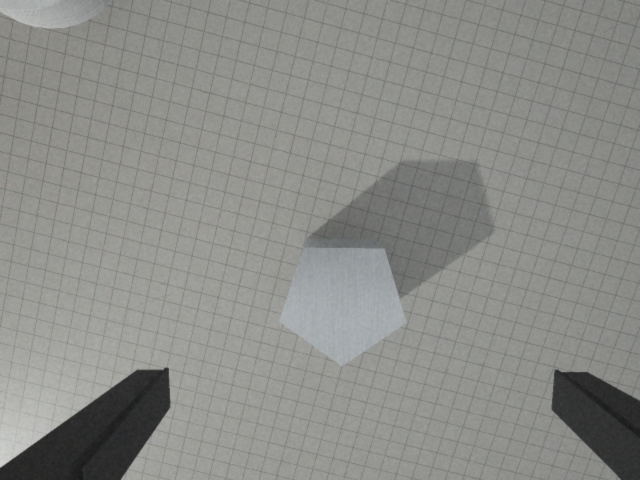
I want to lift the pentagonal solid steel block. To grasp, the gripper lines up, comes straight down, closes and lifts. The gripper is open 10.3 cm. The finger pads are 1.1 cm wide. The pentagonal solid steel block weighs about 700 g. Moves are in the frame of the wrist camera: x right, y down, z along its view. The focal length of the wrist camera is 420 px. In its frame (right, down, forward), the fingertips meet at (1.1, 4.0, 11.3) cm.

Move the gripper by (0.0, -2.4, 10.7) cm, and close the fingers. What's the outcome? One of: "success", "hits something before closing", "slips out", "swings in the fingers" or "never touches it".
success

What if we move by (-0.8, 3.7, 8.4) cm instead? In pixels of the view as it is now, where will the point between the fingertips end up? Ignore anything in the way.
(326, 404)

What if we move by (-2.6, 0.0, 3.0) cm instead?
(276, 357)

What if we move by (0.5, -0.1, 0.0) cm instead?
(379, 386)

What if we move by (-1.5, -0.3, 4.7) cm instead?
(310, 338)
